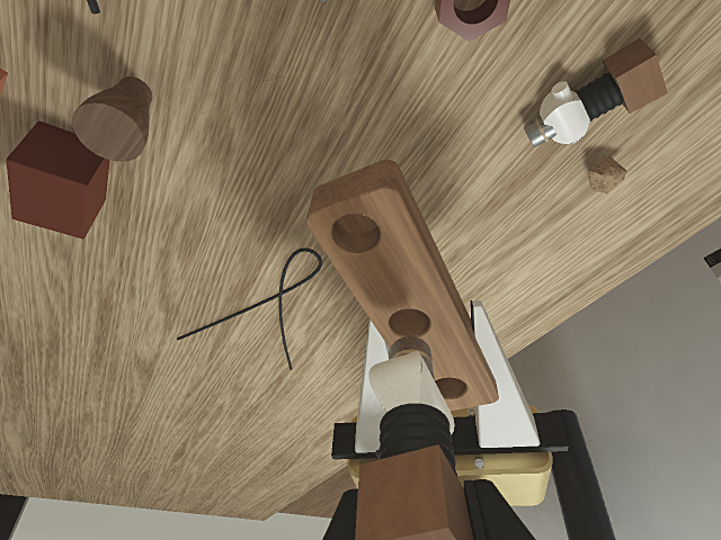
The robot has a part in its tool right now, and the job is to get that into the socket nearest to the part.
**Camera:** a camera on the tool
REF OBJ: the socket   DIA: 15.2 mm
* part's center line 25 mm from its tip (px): x=413, y=408
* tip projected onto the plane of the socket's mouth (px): x=409, y=323
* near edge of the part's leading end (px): x=409, y=336
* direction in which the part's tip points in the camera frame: [0.05, -0.51, 0.86]
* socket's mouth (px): x=409, y=324
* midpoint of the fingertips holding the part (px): x=417, y=488
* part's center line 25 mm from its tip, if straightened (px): x=410, y=417
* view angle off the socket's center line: 49 deg
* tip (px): x=409, y=352
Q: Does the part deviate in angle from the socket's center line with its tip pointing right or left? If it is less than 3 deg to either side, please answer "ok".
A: ok
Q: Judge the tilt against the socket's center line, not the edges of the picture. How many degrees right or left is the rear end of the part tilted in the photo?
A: 2° right.
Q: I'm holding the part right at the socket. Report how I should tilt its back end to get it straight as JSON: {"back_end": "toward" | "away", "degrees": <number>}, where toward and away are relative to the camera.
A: {"back_end": "away", "degrees": 11}
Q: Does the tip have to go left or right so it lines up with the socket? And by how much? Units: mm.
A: 0.0 mm
